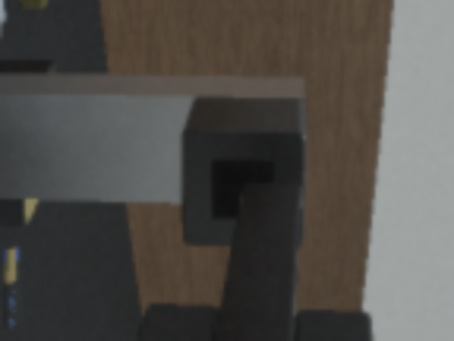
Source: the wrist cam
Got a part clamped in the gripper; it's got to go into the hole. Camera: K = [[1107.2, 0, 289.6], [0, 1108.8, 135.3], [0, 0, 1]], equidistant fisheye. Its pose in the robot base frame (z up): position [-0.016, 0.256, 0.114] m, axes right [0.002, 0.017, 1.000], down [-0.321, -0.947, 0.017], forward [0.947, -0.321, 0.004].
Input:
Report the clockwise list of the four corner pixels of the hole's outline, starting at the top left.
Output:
(211, 159), (275, 160), (274, 219), (211, 218)
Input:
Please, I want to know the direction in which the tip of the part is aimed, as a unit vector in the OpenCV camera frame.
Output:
[0.03, -0.31, 0.95]
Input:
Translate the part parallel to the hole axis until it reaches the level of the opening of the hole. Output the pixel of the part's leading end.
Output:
(272, 191)
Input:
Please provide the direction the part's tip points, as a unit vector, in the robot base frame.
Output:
[1.00, -0.01, 0.02]
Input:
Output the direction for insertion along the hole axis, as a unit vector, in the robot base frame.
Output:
[1.00, -0.04, 0.00]
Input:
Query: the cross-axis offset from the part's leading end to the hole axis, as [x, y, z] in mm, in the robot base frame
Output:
[0.0, 0.3, -5.2]
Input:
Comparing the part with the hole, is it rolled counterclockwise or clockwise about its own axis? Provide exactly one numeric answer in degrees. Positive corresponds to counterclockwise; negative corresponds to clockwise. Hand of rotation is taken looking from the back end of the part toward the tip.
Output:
-1
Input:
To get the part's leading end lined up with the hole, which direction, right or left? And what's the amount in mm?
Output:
left, 5 mm
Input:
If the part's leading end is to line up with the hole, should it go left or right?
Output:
left
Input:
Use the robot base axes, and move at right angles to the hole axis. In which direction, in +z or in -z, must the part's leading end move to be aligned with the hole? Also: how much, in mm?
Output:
-z, 5 mm
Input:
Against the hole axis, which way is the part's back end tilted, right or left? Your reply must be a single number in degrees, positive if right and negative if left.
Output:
-1
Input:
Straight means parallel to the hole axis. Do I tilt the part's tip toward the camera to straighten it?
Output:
No.
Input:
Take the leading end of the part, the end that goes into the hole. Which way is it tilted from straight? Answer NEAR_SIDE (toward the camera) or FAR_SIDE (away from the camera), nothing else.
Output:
NEAR_SIDE
